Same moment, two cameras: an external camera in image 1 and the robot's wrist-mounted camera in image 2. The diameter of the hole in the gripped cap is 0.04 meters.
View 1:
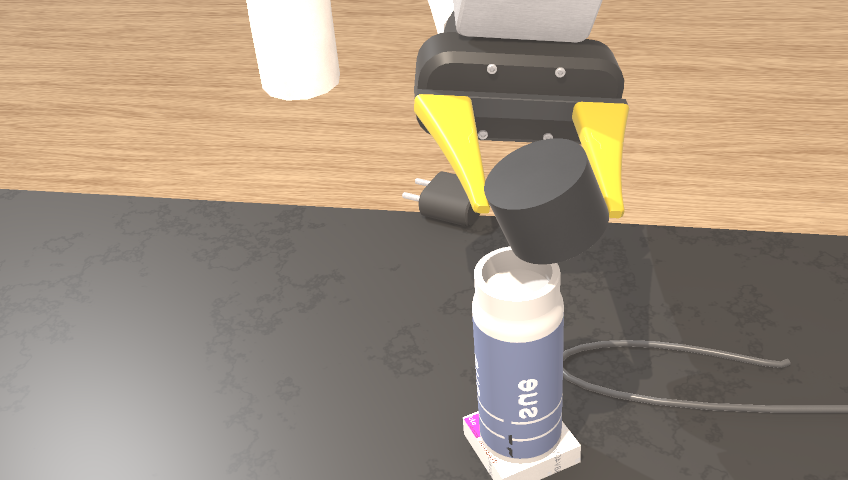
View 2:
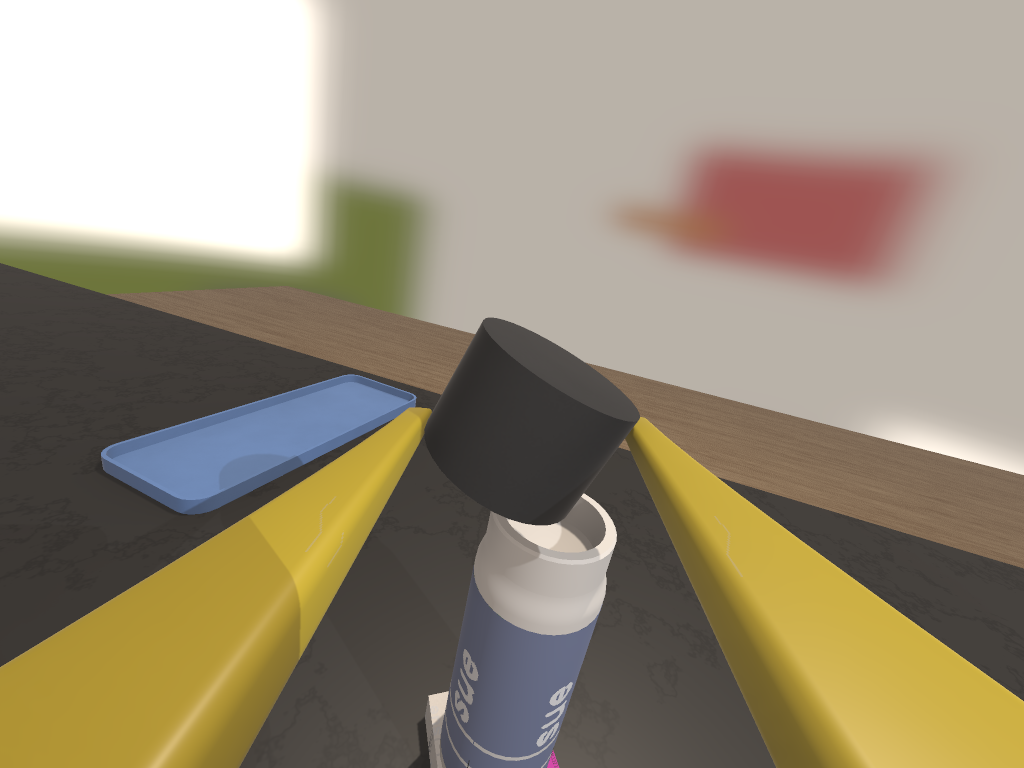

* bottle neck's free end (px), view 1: (516, 271)
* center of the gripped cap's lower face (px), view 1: (558, 228)
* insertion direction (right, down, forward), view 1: [0.08, 0.79, 0.61]
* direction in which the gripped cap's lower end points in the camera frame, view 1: [0.41, 0.71, 0.57]
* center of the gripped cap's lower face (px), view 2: (499, 461)
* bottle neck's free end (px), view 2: (554, 514)
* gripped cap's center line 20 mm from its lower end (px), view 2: (537, 402)
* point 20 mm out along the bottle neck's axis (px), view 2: (569, 456)
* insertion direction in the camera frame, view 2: [-0.18, 0.93, 0.32]
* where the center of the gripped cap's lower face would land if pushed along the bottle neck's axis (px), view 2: (489, 514)
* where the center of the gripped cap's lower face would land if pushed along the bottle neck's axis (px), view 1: (558, 259)

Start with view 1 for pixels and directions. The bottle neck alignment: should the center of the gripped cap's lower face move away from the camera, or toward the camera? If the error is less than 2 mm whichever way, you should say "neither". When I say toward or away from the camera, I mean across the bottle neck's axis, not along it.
toward

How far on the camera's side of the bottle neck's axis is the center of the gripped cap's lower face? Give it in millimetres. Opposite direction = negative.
-8.5

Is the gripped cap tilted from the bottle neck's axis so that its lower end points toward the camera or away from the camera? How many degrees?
away, 3 degrees

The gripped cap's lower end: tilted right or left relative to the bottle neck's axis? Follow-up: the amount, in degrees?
right, 19 degrees

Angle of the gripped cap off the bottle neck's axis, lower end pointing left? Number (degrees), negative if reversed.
-19

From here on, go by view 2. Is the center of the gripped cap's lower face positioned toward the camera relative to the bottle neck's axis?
yes

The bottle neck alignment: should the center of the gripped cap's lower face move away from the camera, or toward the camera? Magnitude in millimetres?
away, 8.0 mm
